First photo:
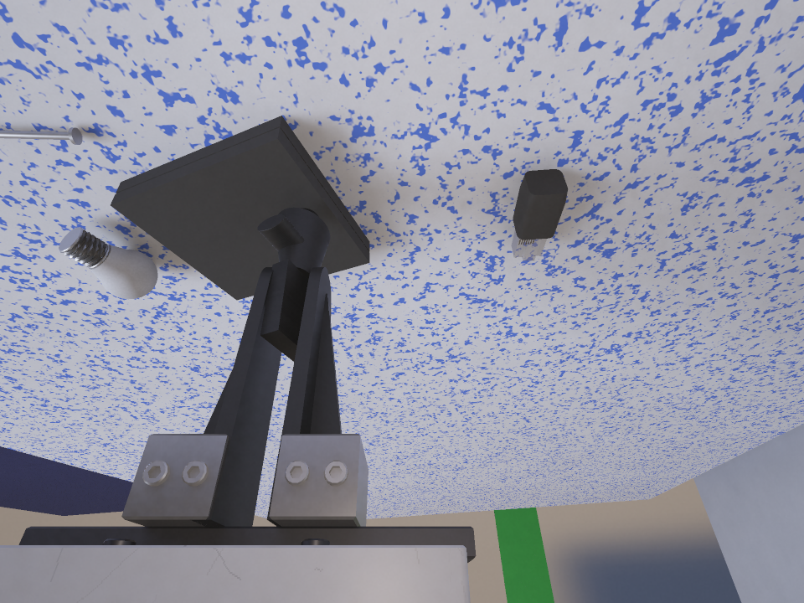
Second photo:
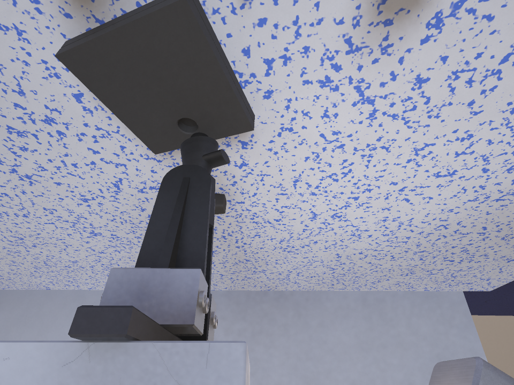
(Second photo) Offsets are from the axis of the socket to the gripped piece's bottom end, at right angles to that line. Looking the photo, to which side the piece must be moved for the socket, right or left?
Left

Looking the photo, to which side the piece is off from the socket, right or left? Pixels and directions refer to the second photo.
Right

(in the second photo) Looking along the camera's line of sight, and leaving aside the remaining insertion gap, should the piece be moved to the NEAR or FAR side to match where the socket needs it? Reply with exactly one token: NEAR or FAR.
NEAR

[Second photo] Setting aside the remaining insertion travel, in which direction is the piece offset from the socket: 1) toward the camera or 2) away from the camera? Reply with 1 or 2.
2

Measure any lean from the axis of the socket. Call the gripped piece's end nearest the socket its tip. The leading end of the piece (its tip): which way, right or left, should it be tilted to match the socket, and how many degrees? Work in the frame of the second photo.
Right, 5°

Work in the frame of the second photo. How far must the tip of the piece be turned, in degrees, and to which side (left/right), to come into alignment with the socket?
5 degrees, right

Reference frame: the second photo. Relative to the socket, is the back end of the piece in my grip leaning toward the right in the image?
Yes
